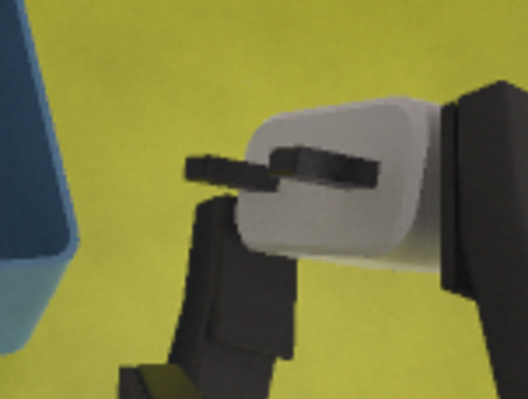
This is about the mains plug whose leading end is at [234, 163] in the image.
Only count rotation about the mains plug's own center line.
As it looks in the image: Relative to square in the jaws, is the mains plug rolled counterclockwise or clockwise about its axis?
clockwise
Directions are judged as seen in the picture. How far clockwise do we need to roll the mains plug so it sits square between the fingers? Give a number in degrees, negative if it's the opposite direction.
-17
